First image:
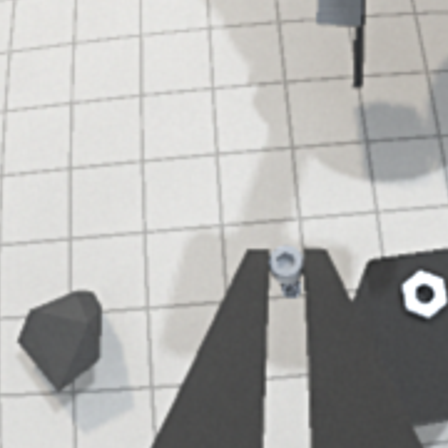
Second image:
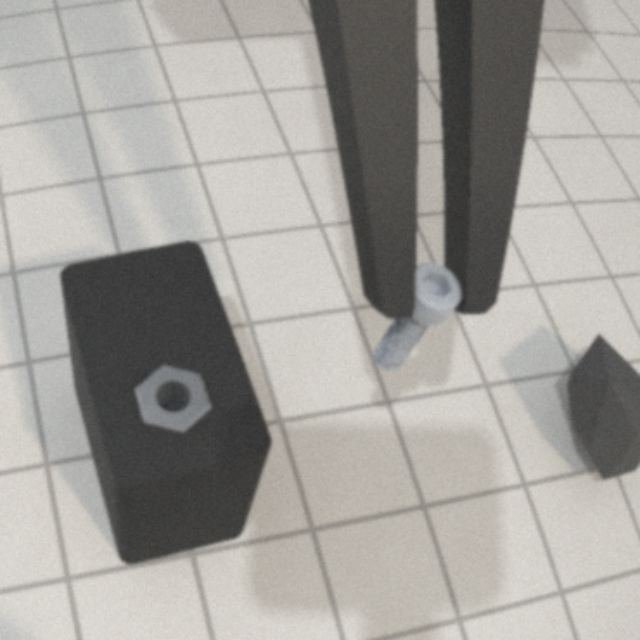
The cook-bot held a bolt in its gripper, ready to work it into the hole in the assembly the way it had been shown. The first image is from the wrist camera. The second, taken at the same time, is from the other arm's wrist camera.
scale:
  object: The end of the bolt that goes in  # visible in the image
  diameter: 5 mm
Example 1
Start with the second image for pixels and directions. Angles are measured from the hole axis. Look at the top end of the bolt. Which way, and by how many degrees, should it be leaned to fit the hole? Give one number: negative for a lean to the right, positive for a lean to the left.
+5°
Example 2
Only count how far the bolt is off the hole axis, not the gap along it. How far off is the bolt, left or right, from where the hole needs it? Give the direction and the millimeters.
31 mm right
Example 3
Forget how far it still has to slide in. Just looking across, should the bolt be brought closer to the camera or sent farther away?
closer
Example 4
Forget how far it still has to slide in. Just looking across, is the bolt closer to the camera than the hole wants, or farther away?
farther away
